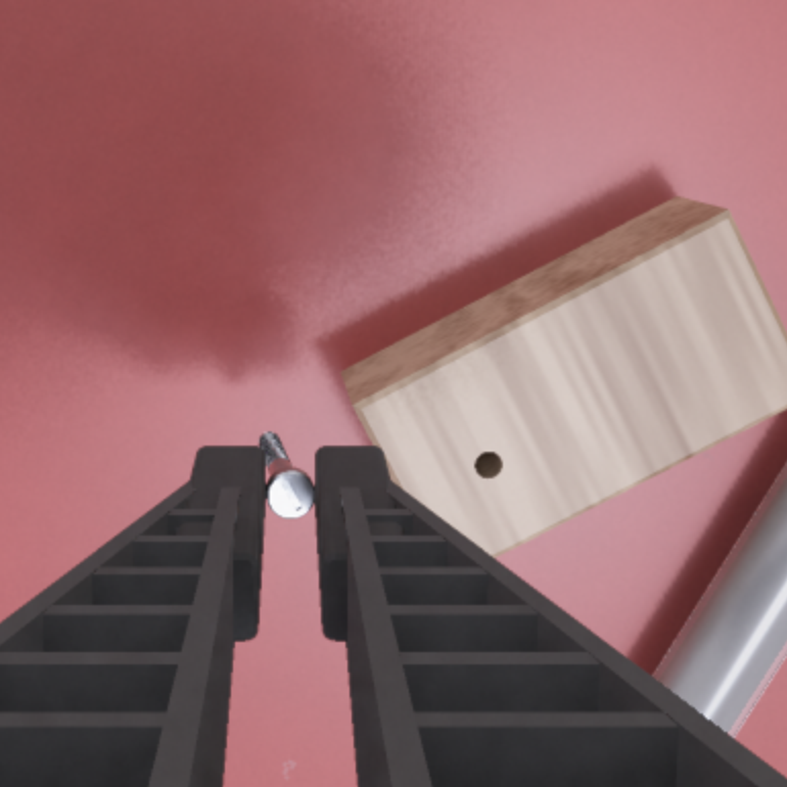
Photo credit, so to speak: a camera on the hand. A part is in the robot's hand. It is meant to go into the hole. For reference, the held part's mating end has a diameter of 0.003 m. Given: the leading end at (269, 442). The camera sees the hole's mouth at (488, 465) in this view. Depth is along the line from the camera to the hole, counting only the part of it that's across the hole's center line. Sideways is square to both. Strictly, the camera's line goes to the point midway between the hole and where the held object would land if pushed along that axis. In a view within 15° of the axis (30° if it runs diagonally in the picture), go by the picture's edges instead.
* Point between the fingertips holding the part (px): (290, 479)
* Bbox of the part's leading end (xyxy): [257, 431, 280, 453]
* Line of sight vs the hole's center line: 17°
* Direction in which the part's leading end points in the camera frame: [-0.11, -0.17, 0.98]
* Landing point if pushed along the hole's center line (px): (269, 441)
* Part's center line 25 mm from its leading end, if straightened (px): (273, 493)
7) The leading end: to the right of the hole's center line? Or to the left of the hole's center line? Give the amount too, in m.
Left, 0.0260 m
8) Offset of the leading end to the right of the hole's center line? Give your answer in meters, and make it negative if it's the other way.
-0.0260
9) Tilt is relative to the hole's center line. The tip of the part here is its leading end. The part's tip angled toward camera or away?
toward
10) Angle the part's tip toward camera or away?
away
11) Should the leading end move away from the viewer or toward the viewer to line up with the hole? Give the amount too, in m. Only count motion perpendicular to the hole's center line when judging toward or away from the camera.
Away, 0.0134 m
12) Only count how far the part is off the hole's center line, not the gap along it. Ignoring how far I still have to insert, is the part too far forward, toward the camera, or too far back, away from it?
It's too far forward.
